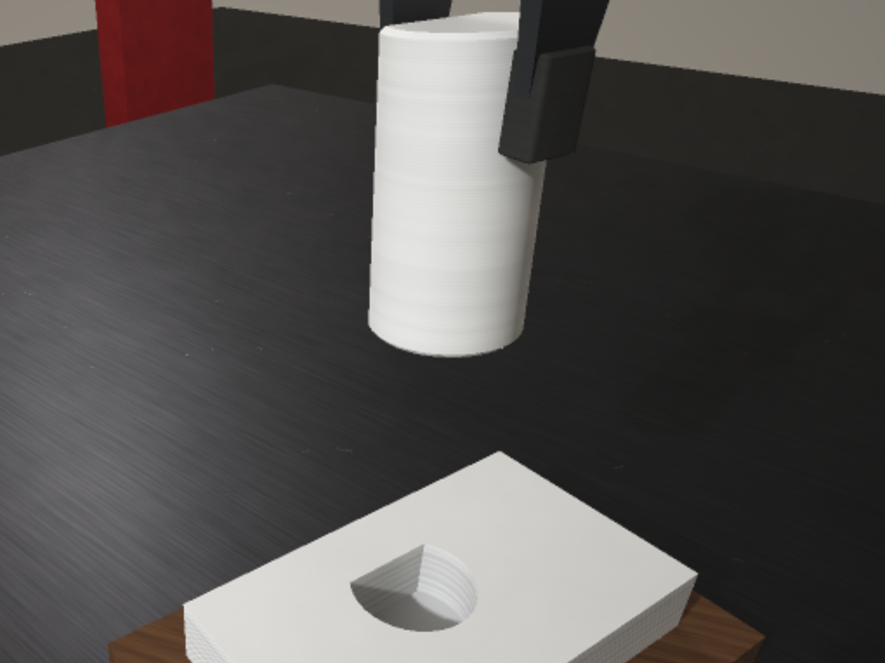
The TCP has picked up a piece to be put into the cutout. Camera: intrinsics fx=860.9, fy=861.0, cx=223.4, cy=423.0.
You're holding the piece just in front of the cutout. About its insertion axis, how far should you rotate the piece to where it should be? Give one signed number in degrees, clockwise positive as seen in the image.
-3°
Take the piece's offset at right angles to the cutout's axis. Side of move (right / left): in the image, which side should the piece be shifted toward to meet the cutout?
Right
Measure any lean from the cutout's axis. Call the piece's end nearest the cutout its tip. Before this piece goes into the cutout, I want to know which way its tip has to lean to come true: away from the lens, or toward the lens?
Away from the lens
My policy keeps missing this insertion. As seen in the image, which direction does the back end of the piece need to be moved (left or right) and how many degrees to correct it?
Right, 3 degrees
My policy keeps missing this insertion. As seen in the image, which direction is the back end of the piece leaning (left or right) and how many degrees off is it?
Left, 3 degrees
